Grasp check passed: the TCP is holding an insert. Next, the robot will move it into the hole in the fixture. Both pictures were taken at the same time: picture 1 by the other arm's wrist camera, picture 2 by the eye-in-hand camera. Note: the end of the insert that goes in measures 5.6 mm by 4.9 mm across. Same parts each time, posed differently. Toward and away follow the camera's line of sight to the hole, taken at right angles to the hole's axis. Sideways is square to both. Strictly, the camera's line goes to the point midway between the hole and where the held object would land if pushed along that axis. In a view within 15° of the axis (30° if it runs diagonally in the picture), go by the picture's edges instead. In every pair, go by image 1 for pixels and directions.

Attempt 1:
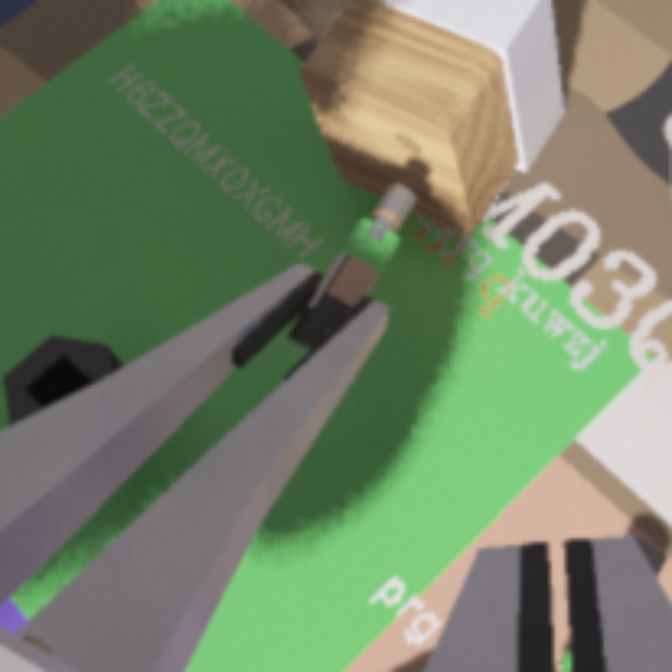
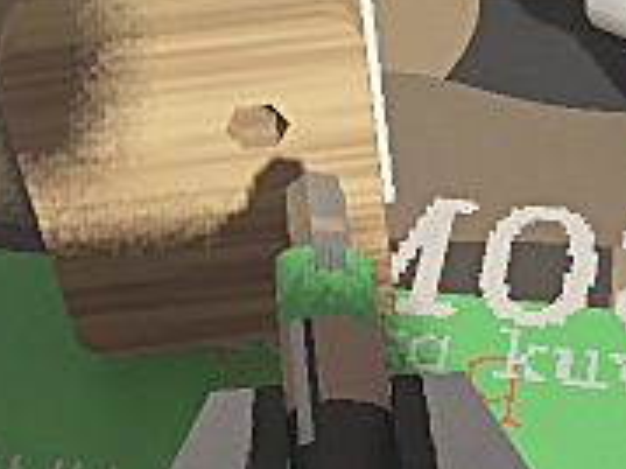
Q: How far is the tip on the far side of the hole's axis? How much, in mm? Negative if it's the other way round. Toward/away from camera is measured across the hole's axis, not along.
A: -2.7

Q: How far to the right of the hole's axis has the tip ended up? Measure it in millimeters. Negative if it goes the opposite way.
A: +4.7

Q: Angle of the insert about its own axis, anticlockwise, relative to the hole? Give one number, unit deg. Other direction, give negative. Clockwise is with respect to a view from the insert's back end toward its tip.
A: -18

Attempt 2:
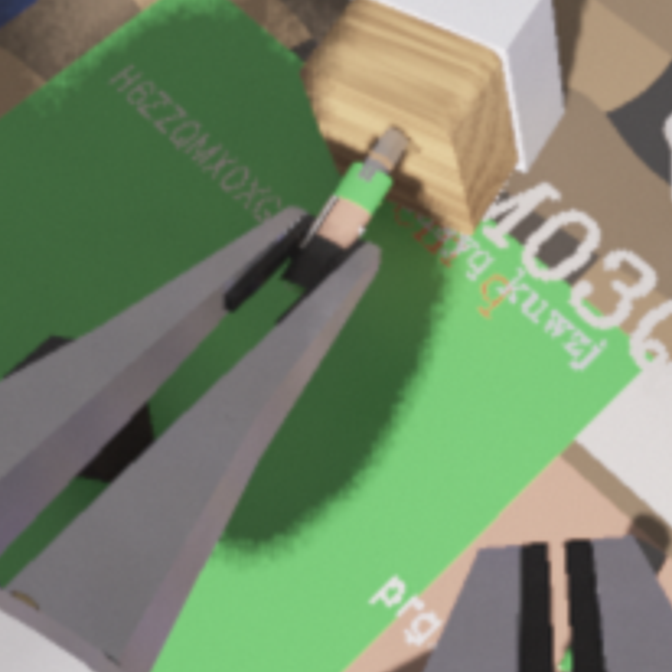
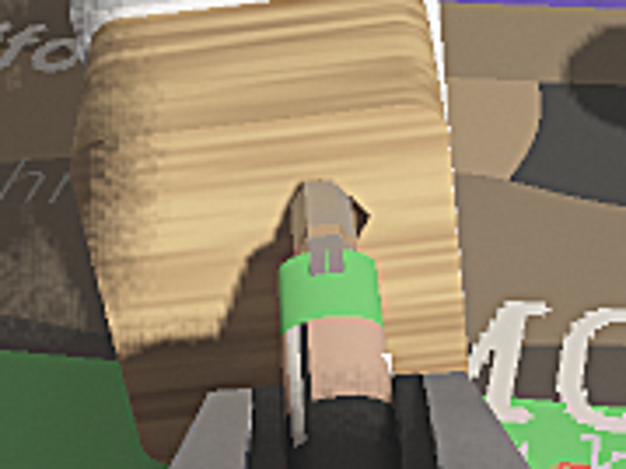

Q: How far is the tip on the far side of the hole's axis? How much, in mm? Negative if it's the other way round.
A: -2.9

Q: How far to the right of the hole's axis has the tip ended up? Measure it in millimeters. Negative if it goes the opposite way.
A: -2.7

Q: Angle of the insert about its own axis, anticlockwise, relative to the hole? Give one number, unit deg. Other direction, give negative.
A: -3

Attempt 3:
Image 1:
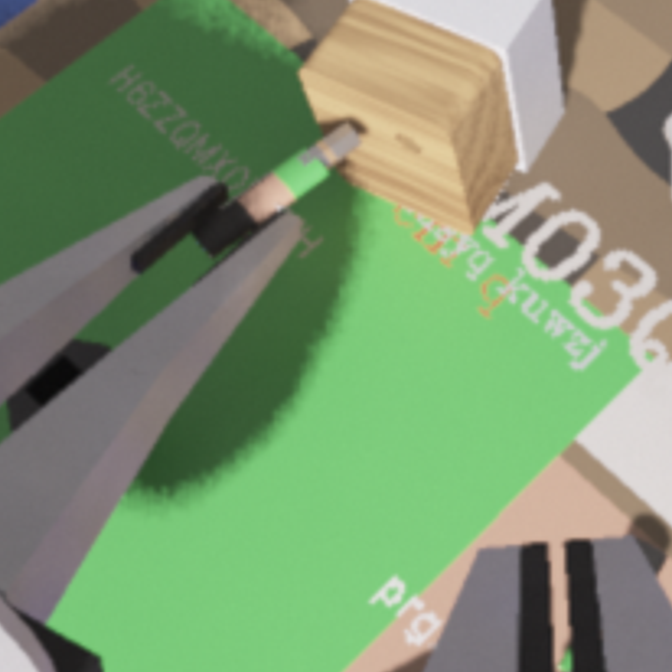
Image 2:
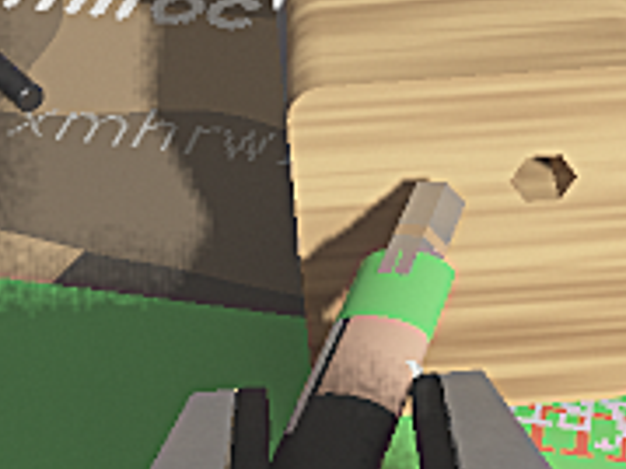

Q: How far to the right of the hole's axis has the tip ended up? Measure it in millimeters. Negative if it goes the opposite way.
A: -9.9

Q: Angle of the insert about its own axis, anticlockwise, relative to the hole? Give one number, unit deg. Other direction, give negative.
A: +10

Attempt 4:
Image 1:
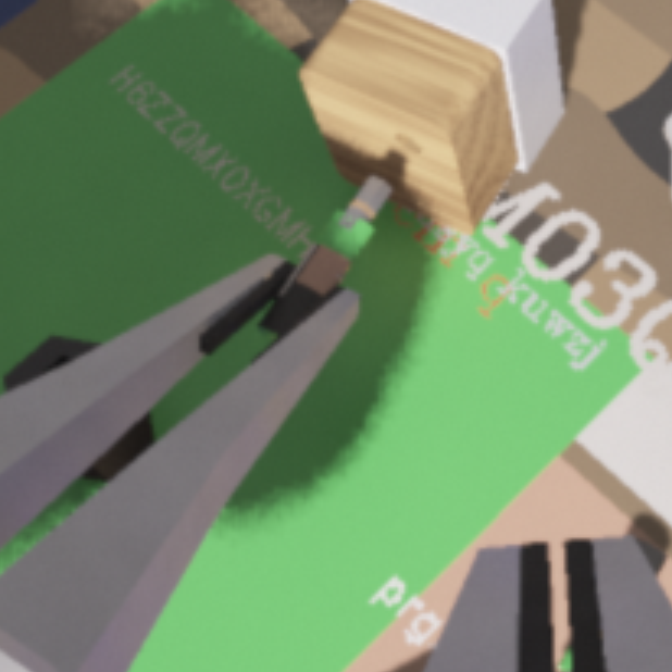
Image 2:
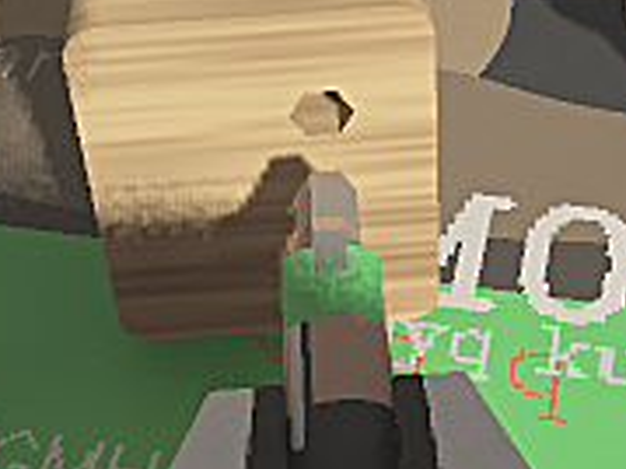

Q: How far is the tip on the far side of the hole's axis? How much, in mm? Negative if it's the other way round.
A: 0.0

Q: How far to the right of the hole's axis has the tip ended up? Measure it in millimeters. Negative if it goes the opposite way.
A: 0.0

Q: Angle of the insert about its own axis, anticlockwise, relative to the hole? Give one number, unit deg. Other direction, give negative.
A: 0
